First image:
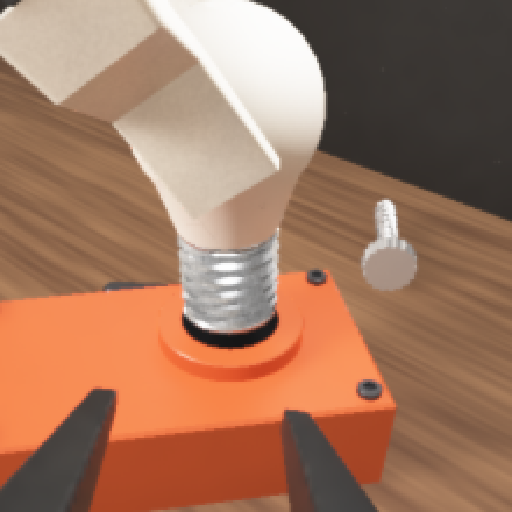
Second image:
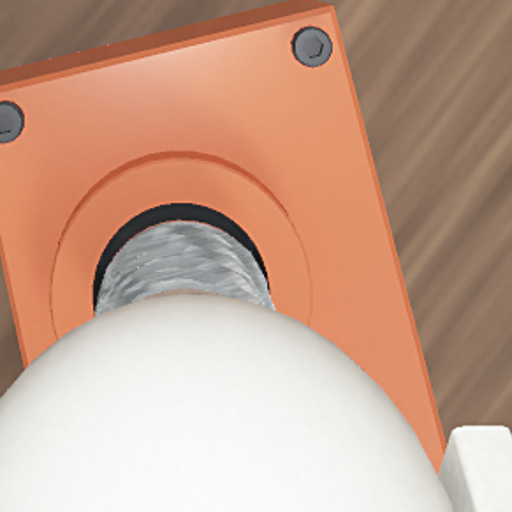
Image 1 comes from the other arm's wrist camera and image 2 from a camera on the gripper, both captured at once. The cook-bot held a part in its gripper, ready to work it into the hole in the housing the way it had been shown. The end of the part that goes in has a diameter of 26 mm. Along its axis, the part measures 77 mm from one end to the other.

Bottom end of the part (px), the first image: [230, 307]
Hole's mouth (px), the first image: [230, 318]
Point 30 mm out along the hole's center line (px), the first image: [231, 222]
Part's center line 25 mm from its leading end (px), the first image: [227, 226]
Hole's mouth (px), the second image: [181, 294]
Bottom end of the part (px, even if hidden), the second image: [183, 304]
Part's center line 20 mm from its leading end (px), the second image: [186, 375]
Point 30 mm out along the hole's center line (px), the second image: [191, 395]
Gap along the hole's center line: 3.7 mm
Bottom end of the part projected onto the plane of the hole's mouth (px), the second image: [182, 294]
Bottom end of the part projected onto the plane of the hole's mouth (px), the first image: [230, 318]

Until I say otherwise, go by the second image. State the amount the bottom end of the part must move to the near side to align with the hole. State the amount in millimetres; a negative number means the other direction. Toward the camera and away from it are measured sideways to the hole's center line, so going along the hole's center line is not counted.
0.0

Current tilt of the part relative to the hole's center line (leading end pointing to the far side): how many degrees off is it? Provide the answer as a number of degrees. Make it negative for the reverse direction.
-2

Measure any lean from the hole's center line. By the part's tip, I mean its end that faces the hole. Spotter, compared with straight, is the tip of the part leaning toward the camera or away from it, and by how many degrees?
Toward the camera, 2°

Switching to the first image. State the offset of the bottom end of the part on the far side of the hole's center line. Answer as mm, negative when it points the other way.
-0.1
